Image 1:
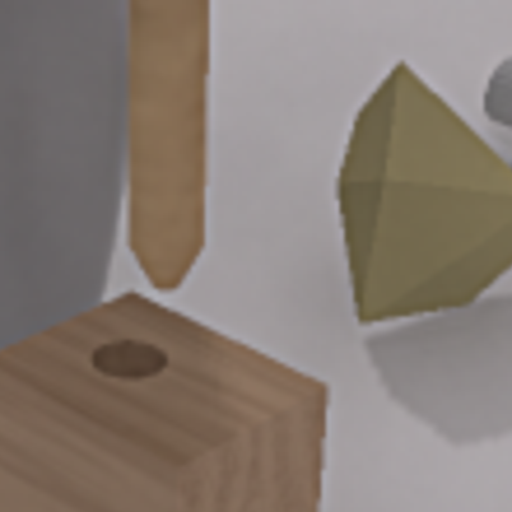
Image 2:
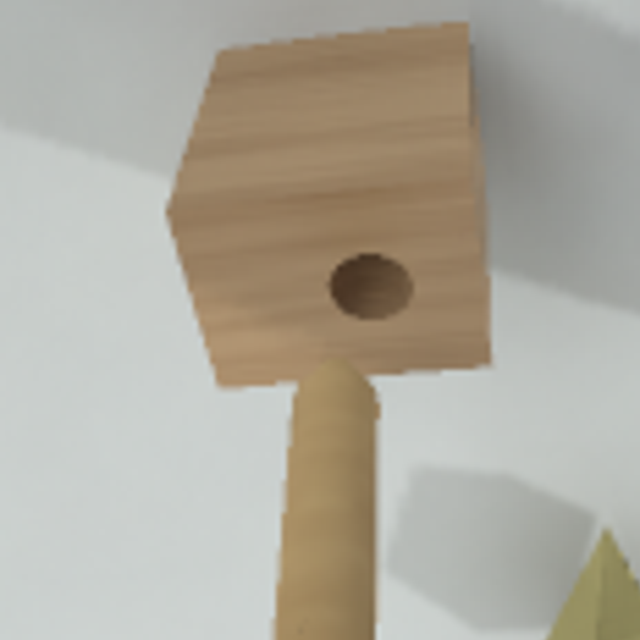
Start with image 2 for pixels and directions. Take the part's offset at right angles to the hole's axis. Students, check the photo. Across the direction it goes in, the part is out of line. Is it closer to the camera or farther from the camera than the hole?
Farther
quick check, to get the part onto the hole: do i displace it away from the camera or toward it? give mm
toward the camera, 3.1 mm
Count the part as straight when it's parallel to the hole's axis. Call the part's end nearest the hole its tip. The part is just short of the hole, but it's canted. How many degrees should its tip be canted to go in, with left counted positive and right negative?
-1.9°
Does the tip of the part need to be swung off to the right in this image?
Yes.
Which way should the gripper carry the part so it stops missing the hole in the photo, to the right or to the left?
It should carry it to the right.
